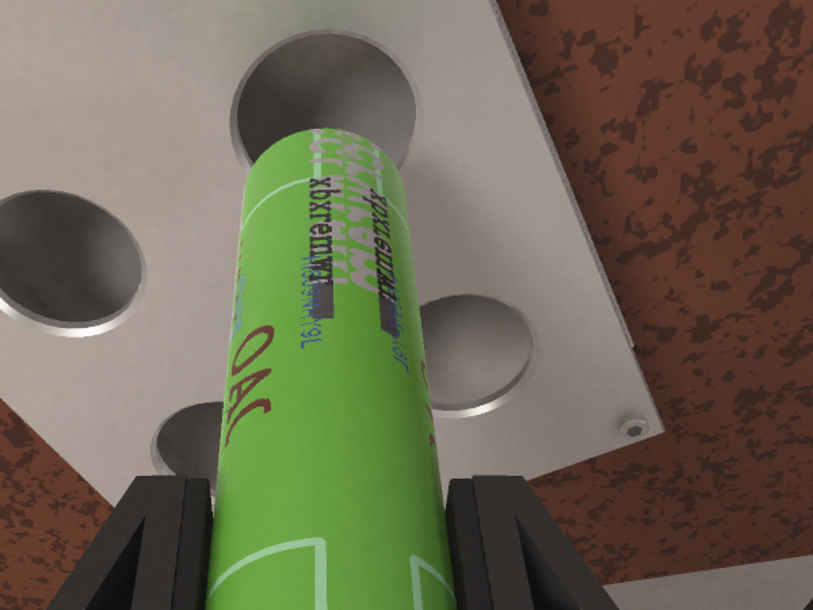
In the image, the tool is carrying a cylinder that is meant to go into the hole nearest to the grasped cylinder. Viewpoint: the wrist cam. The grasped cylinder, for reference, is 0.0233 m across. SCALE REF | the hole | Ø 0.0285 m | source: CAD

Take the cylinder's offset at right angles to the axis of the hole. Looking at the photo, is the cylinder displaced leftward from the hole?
Yes
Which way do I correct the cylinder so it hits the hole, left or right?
right
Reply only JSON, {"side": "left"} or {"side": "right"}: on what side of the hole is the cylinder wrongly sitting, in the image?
{"side": "left"}
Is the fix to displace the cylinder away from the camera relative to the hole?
No
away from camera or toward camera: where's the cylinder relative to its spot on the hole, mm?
away from camera, 0.8 mm
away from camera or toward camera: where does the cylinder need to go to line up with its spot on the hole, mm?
toward camera, 0.8 mm
